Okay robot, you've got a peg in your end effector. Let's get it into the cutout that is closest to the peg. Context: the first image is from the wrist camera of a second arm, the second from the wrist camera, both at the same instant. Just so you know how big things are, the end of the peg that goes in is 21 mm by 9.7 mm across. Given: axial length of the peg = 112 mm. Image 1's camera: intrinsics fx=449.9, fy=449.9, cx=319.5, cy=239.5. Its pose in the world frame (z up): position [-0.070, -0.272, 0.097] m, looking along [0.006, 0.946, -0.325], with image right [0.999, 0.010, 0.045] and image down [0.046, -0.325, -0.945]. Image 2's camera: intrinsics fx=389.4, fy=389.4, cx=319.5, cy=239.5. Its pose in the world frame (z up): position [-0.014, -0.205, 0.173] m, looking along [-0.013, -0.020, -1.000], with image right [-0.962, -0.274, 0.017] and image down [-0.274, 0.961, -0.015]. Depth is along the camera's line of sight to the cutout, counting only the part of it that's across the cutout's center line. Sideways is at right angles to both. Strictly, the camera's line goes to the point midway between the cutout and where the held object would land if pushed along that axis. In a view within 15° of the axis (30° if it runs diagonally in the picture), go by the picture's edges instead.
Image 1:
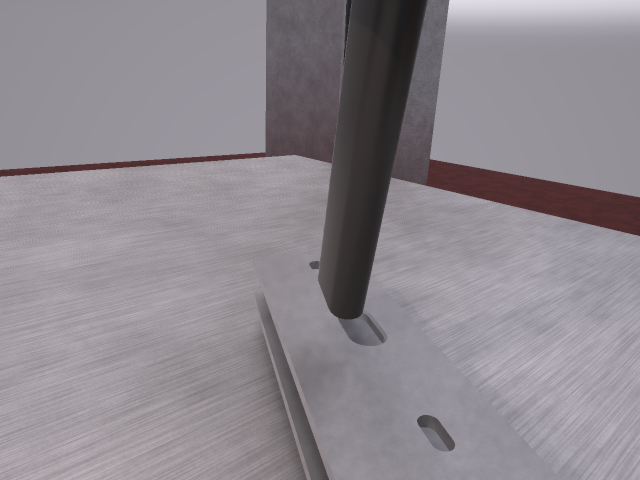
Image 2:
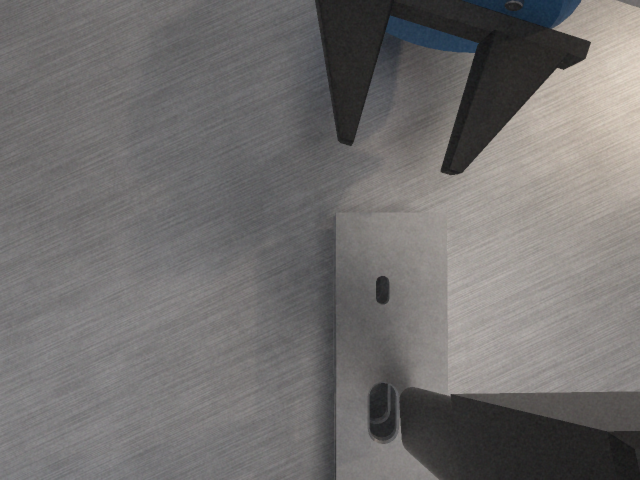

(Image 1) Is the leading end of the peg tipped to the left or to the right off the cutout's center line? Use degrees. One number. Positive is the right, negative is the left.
-5
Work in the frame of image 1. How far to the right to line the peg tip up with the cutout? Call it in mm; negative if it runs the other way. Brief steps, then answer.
Leading end at [339, 292], cutout at [360, 325]
Gap along the axis ≈ 12.9 mm
Pushed straight in, it lands at [337, 333]
Its miss has a component of 22.6 px to the left
Scale that way ≈ 3.41 px/mm
Offset = 22.6 / 3.41 = 6.6 mm
Answer: +6.6
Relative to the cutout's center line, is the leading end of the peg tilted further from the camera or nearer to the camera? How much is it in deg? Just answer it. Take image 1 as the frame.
further, 16°
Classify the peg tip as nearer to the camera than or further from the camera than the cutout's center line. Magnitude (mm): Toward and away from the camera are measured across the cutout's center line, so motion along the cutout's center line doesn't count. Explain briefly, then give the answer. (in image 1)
Image 1: leading end at [339, 292], cutout at [360, 325]
Image 2: leading end at [414, 420], cutout at [383, 412]
Let g be the gap along the axis, d the offset away from image 1's camera, and s the offset to the right in image 1
s ≈ -6.6 mm
In image 1 it looks 8.4 mm out along the axis: 0.87 g + 0.49 d + 0.01 s = 8.4
In image 2 it looks 8.7 mm across the axis (right is positive): -0.69 d - 0.72 s = 8.7
Solving: g = 13.0 mm, d = -5.7 mm
Answer: nearer, 5.7 mm
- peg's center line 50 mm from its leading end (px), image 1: [368, 119]
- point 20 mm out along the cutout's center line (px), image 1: [365, 263]
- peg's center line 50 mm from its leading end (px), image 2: [478, 455]
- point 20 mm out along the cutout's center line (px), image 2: [394, 439]
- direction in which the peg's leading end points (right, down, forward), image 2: [-0.04, 0.29, 0.96]
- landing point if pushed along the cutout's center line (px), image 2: [405, 404]
